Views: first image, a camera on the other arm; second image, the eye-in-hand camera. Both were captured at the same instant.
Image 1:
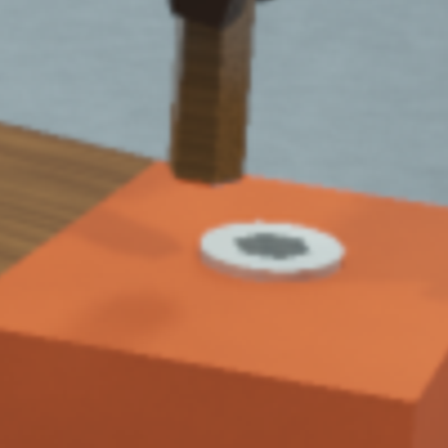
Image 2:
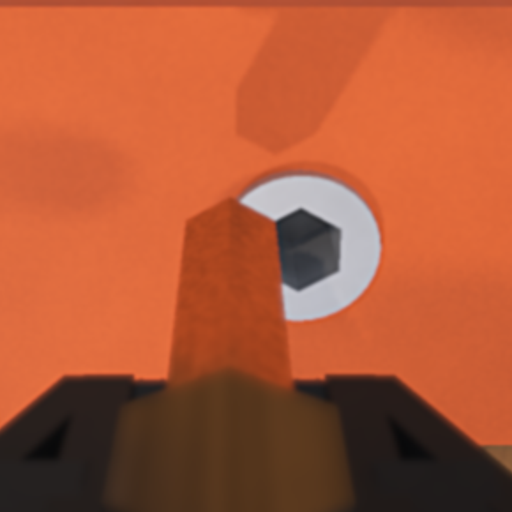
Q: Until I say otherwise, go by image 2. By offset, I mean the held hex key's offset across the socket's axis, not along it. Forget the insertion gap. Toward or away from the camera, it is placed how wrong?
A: Too much toward the camera
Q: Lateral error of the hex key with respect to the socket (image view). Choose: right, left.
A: Left
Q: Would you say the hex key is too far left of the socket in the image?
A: Yes
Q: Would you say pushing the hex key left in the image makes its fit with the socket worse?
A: Yes
